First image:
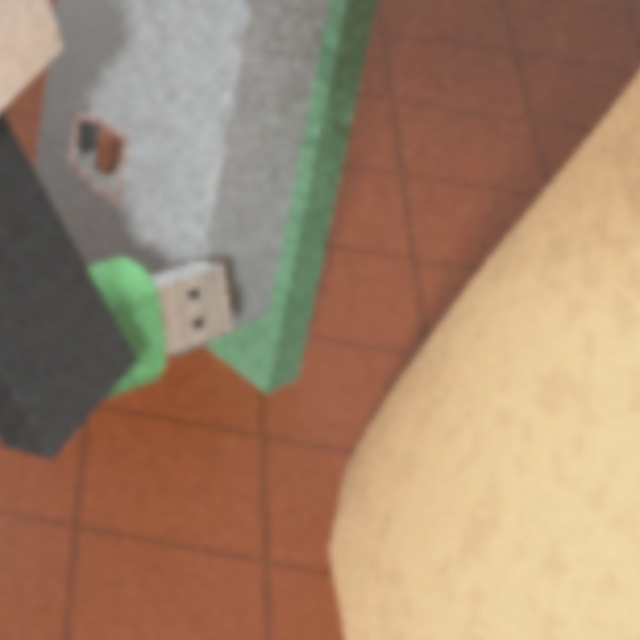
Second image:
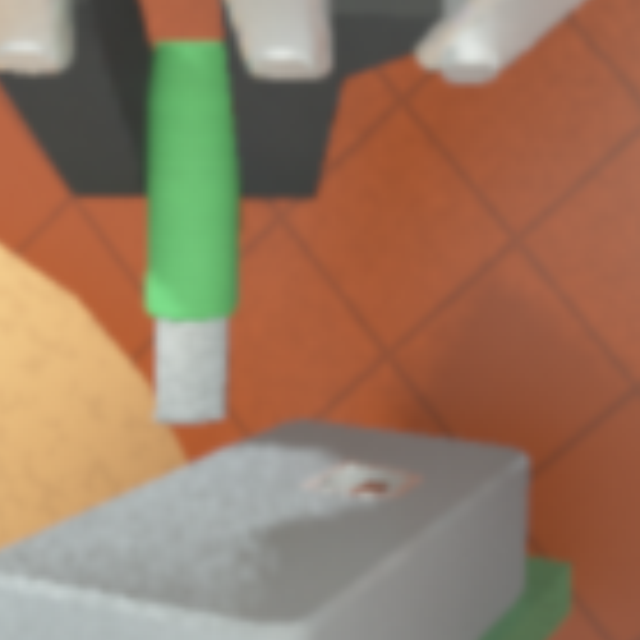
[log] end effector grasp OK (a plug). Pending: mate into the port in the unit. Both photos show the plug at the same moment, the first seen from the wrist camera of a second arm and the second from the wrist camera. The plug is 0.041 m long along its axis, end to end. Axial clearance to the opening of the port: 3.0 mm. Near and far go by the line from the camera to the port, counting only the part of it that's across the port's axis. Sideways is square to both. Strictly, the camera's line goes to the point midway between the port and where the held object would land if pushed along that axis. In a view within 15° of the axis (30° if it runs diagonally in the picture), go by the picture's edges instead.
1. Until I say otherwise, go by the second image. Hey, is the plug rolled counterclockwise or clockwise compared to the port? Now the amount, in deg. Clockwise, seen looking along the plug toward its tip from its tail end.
Counterclockwise, 27°
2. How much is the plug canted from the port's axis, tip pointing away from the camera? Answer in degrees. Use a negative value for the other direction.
4
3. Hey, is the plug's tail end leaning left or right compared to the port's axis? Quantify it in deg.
Left, 1°
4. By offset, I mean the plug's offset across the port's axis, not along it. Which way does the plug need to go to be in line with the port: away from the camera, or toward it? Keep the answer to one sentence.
It needs to go toward the camera.
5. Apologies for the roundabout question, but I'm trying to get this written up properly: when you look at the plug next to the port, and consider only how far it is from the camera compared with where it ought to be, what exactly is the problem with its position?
It's too far from the camera
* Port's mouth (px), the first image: (98, 153)
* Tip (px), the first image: (207, 293)
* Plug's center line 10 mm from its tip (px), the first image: (148, 314)
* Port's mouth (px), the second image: (366, 481)
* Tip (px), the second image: (192, 412)
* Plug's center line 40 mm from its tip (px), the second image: (196, 54)
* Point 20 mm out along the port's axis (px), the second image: (374, 286)
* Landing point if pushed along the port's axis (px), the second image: (191, 439)
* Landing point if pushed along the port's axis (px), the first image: (225, 286)
